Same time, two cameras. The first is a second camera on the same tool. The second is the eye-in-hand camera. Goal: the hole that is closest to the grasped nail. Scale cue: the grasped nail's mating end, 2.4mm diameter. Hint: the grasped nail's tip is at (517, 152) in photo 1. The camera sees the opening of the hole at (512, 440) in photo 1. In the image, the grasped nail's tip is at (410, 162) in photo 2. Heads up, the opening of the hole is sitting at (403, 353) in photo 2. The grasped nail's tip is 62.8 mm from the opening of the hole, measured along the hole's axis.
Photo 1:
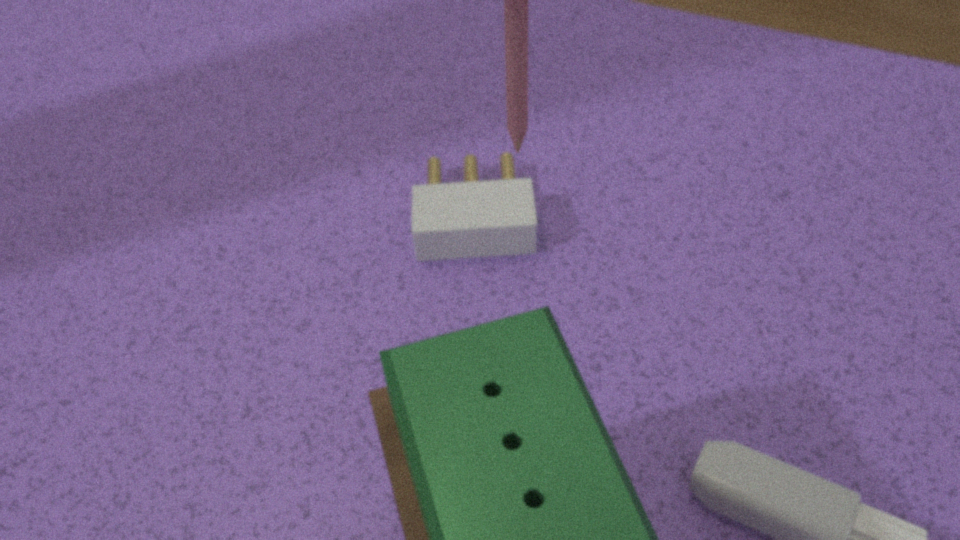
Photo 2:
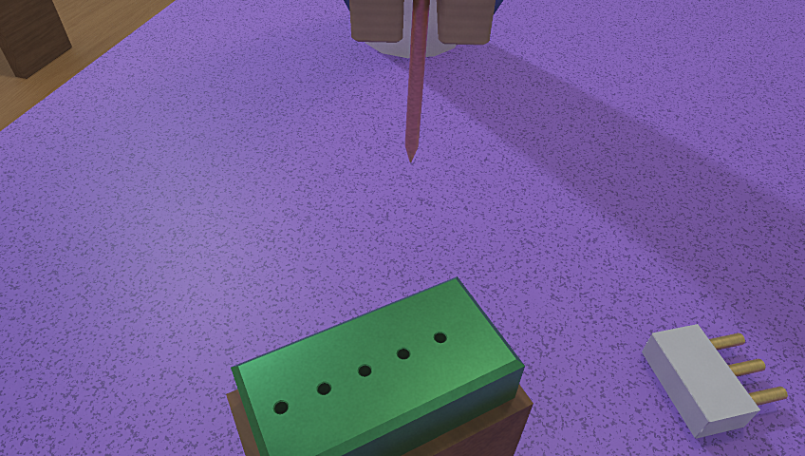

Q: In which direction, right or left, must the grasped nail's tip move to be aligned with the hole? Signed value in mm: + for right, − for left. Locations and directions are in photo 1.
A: -1.6
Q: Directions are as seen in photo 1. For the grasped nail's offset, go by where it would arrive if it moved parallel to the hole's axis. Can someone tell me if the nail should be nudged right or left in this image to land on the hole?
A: It should be nudged left.
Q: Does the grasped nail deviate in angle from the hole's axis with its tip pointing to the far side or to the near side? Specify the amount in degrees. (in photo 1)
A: Near side, 1 degree
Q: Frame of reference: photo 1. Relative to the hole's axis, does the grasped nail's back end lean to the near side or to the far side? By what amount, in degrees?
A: Far side, 1 degree
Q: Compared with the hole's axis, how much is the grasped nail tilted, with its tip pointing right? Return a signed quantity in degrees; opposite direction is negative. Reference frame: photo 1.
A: 0
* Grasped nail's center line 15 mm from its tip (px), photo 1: (516, 34)
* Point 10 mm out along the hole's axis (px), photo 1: (511, 407)
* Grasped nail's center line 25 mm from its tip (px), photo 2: (420, 21)
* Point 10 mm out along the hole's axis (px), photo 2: (404, 330)
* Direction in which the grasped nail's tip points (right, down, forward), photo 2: [-0.04, 0.71, 0.70]
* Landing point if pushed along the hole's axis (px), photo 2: (403, 358)
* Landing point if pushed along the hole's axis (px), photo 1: (521, 441)
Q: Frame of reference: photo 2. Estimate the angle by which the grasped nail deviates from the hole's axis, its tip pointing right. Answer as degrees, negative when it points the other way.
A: -1
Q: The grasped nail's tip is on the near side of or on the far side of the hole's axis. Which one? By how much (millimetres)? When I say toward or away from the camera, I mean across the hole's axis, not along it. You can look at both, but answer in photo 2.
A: Near side, 1.6 mm
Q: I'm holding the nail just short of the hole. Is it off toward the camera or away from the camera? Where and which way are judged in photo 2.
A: It's off toward the camera.
